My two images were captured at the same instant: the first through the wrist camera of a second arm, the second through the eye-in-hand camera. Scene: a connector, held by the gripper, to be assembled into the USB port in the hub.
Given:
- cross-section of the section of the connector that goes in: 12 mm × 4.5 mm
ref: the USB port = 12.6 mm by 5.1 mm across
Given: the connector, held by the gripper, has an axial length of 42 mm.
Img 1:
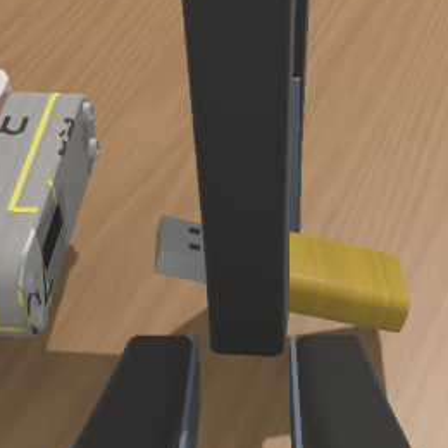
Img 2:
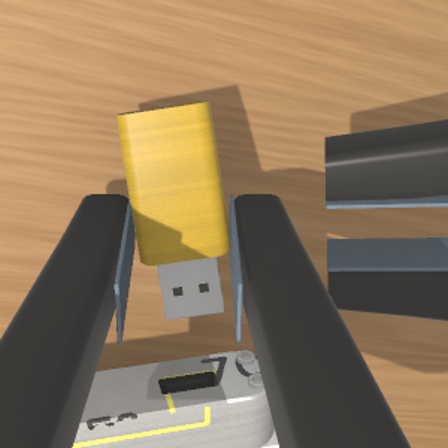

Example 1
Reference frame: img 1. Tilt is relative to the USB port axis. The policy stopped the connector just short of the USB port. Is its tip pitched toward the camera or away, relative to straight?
Its tip is pitched toward the camera.
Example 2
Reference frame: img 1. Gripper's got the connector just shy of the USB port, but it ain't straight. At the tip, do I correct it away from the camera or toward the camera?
Away
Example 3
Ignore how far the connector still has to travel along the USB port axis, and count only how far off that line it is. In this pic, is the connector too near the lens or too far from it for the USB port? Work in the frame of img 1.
Too near
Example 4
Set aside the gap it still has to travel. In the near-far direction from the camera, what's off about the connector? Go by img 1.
It's too near the camera.
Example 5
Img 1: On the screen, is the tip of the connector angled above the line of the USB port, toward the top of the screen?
Yes
